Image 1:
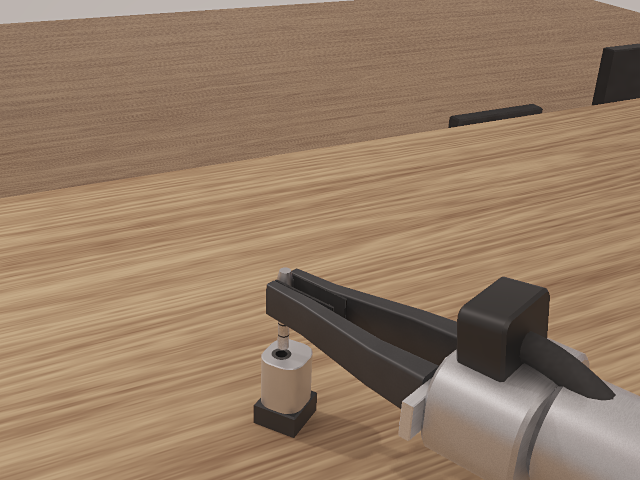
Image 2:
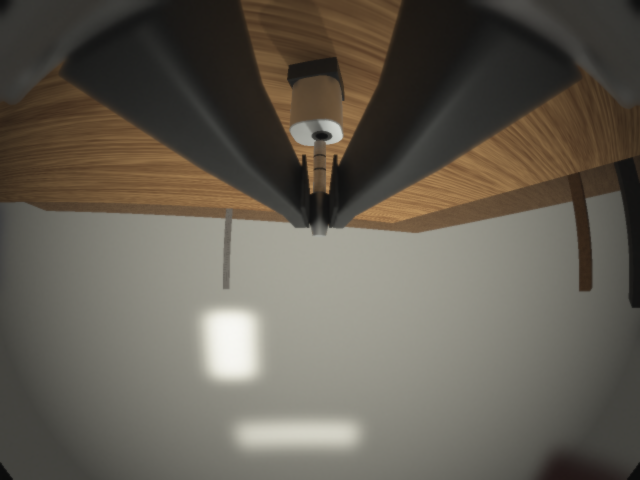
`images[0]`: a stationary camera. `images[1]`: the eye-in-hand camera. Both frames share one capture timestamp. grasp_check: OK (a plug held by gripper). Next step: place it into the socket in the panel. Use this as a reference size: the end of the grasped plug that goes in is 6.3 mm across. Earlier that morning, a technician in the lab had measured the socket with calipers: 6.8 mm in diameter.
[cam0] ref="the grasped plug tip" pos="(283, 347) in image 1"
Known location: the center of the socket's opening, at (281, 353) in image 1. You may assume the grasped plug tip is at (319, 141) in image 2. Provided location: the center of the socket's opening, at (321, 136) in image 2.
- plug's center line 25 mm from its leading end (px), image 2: (319, 185)
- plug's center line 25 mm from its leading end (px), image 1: (284, 310)
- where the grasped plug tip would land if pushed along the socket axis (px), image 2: (319, 135)
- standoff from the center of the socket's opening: 3.7 mm
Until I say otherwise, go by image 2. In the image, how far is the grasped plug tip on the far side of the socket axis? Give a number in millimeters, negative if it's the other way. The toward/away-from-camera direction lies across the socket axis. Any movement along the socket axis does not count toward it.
-0.3
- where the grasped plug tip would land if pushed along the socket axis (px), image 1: (283, 353)
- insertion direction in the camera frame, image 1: [-0.04, 0.89, 0.46]
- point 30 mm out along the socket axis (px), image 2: (321, 188)
